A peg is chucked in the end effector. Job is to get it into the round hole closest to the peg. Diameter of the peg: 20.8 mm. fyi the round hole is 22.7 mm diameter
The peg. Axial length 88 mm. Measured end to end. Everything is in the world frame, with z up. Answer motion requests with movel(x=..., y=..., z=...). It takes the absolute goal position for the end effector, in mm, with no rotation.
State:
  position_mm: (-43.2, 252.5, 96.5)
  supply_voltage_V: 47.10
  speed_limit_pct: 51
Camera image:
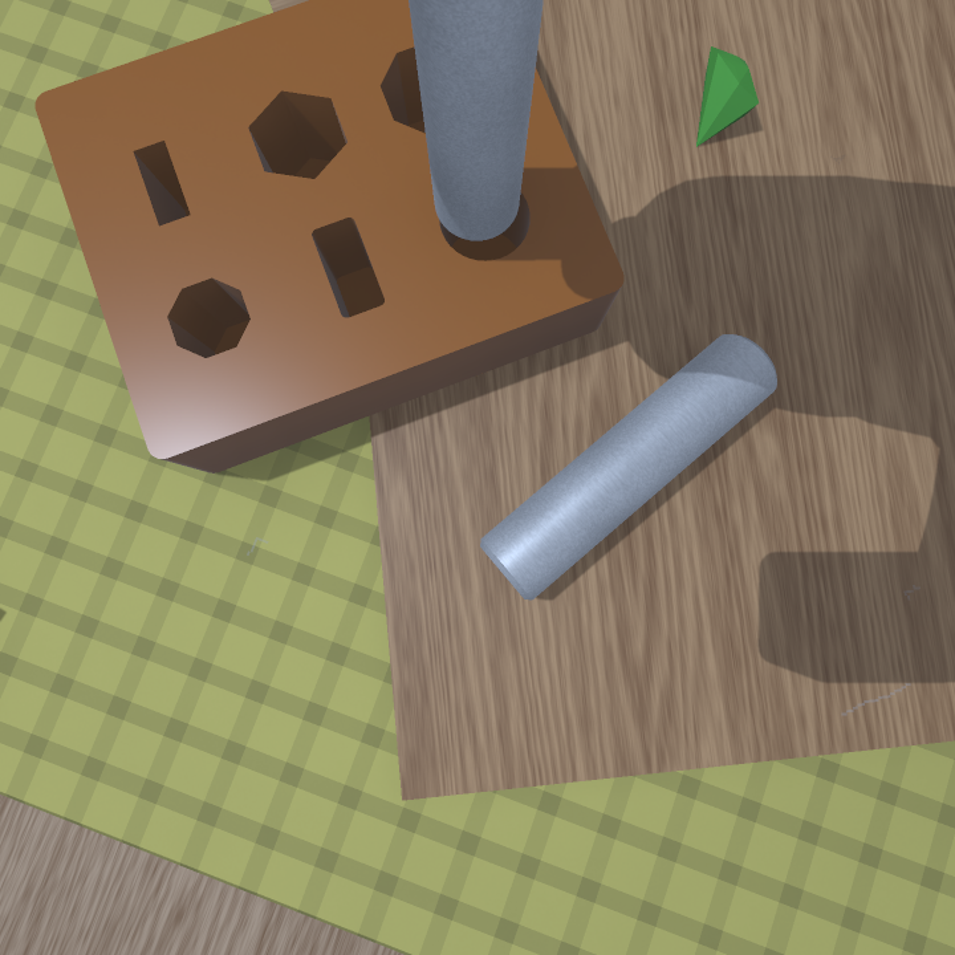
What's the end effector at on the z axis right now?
96.5

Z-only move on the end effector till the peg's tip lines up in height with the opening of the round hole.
movel(x=-43.2, y=252.5, z=95.2)
